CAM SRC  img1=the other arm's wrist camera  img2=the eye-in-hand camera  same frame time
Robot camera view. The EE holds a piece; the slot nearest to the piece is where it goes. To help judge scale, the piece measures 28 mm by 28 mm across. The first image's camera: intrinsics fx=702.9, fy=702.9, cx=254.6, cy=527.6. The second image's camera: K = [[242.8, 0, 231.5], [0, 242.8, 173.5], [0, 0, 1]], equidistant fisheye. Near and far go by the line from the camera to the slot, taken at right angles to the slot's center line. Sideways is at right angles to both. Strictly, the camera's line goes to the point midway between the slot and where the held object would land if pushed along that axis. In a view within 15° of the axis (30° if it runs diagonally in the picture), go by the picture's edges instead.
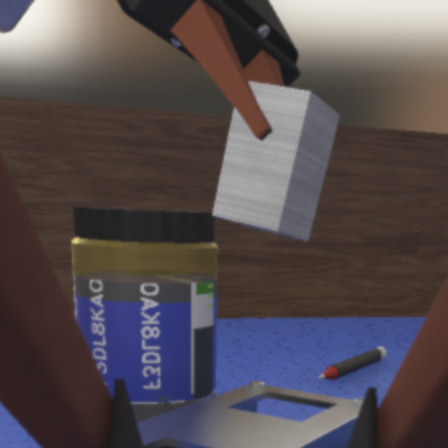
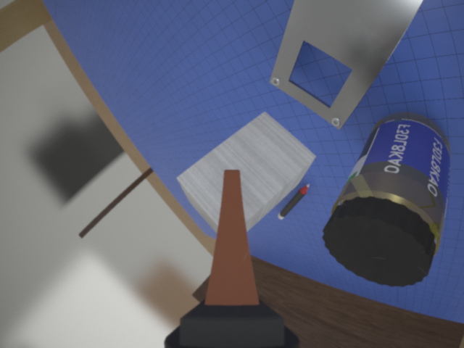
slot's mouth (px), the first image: [283, 405]
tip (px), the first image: [261, 228]
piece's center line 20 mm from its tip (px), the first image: [274, 172]
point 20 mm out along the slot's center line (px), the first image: [285, 356]
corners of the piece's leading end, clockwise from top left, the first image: [212, 215], [277, 231], [308, 241], [247, 226]
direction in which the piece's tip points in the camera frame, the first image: [-0.24, 0.90, 0.36]
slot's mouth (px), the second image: [317, 75]
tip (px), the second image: [283, 150]
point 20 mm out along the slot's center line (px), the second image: [304, 88]
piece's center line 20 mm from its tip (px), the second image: [251, 177]
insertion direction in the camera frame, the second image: [0.63, -0.64, 0.44]
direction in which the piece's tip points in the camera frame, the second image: [0.75, -0.61, 0.27]
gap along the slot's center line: 66.6 mm
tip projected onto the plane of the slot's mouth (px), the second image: [335, 88]
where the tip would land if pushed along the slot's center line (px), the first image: [254, 399]
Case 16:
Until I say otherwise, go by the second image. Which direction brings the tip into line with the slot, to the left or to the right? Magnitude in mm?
left, 13.7 mm
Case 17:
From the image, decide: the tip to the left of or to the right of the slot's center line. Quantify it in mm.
right, 13.7 mm
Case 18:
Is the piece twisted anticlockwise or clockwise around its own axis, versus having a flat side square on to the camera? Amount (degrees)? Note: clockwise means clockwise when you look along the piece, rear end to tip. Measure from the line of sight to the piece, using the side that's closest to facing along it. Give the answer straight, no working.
anticlockwise, 15 degrees
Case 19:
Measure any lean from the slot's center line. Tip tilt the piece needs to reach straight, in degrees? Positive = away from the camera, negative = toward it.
+10°
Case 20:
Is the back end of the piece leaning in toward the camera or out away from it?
away
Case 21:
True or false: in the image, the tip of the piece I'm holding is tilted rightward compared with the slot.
True
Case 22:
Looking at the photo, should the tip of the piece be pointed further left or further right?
It should be pointed further left.
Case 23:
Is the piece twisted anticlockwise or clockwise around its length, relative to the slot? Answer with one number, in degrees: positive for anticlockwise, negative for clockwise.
2
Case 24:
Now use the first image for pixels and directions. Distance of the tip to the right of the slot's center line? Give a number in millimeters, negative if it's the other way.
-11.9
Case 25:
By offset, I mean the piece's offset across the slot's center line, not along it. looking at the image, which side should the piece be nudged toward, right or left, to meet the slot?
right
